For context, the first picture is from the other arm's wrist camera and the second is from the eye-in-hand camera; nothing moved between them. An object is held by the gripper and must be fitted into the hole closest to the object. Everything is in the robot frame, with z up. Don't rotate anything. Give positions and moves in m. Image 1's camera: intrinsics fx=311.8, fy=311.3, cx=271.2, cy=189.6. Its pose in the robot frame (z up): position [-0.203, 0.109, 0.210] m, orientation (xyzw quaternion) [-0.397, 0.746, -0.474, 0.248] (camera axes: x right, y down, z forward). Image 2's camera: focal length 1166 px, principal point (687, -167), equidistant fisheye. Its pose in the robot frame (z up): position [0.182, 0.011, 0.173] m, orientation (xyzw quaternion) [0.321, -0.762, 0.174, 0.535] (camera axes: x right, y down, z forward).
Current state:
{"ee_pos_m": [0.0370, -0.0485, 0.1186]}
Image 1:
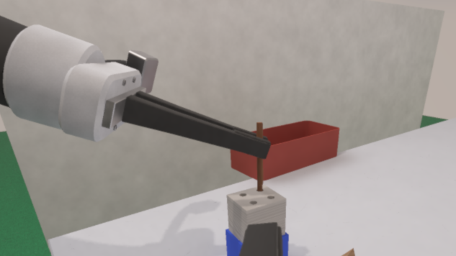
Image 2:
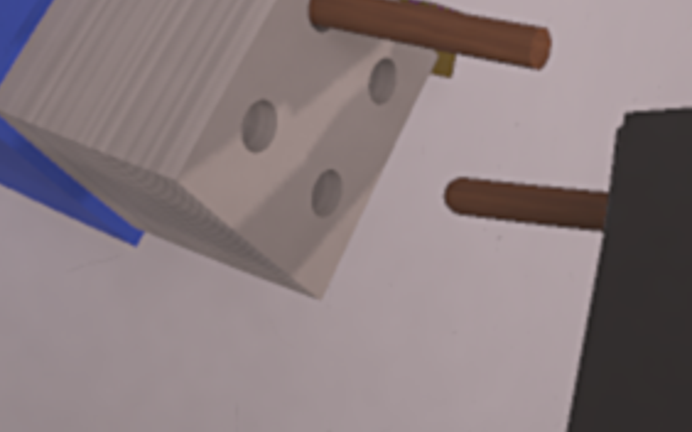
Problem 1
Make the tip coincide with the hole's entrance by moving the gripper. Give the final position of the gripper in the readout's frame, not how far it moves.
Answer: [0.0401, -0.0421, 0.1004]
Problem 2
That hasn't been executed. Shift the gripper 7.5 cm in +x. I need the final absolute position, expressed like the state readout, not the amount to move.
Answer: [0.1120, -0.0485, 0.1186]
